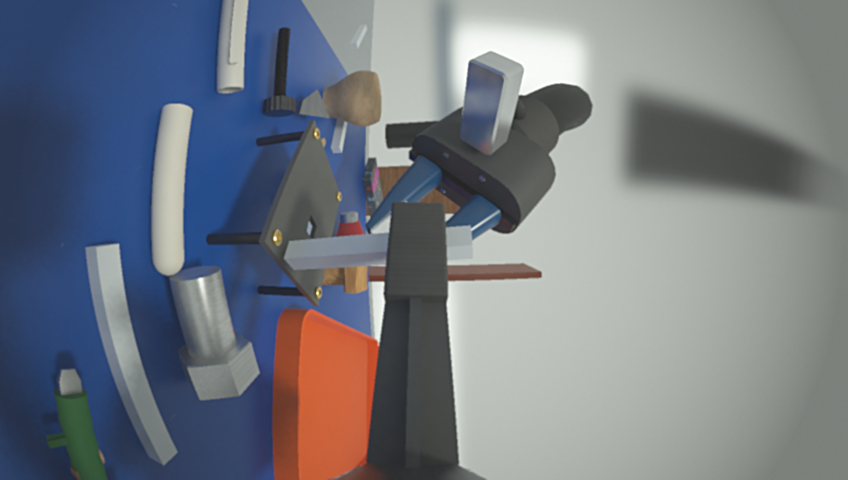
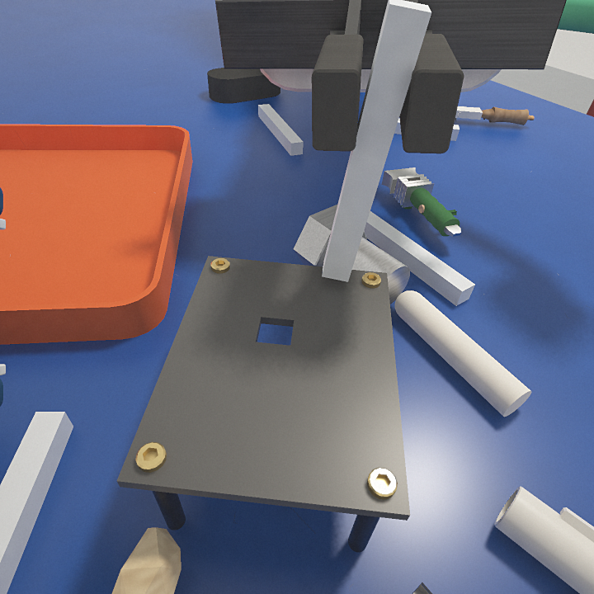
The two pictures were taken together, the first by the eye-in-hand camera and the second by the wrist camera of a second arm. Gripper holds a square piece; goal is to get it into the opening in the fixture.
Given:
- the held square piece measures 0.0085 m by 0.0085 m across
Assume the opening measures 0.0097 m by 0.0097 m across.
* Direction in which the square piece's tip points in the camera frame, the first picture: [-0.99, 0.08, 0.12]
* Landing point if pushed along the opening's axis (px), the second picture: (334, 276)
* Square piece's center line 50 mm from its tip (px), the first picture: (410, 247)
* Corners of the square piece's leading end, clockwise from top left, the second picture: (324, 260), (349, 265), (348, 281), (321, 276)
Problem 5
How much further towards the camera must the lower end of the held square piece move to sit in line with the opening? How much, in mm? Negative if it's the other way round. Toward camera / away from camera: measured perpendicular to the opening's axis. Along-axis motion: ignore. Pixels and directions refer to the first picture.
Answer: -28.2
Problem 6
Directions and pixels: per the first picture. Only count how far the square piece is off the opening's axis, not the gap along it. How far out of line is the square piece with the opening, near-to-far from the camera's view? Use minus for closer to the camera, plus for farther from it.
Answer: -28.2 mm
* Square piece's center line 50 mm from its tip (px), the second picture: (379, 114)
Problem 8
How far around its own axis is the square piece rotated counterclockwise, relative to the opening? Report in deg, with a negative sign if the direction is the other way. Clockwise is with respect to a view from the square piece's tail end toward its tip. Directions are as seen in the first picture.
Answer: -2
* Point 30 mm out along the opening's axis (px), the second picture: (276, 244)
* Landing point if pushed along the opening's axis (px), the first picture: (286, 255)
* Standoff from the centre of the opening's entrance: 2.5 mm
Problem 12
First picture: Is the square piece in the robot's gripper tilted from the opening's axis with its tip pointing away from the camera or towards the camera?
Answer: Away
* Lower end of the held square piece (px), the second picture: (335, 270)
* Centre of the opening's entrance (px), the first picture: (311, 228)
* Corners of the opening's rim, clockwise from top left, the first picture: (310, 214), (316, 226), (313, 241), (306, 230)
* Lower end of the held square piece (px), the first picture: (291, 255)
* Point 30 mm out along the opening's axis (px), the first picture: (369, 226)
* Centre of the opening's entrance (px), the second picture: (275, 330)
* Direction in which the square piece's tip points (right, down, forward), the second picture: [-0.15, 0.72, 0.68]
